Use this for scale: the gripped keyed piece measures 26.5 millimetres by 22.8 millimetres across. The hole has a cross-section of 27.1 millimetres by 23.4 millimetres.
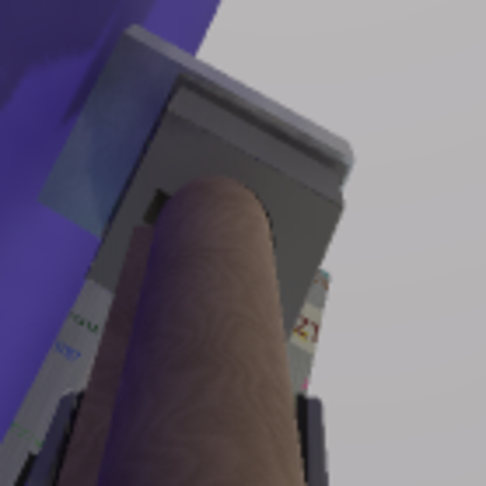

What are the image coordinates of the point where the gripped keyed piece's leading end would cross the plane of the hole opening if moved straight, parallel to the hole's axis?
[215, 229]
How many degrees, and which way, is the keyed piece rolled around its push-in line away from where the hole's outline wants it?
26° counterclockwise.
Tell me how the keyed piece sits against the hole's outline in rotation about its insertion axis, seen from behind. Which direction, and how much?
Counterclockwise, 26 degrees
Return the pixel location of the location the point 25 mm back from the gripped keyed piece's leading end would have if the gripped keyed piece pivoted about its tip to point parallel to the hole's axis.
[200, 288]
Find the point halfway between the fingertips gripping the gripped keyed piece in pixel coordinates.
[192, 412]
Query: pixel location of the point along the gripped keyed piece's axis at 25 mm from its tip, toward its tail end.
[209, 292]
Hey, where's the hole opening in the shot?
[215, 242]
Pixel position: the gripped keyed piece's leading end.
[212, 242]
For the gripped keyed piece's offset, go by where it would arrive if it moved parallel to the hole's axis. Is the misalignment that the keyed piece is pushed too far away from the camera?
No
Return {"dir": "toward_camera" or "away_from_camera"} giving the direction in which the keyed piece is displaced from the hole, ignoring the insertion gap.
{"dir": "toward_camera"}
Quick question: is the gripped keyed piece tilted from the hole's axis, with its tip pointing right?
no
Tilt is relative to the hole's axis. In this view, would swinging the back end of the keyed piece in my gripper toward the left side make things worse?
No
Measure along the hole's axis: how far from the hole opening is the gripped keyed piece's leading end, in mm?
9 mm
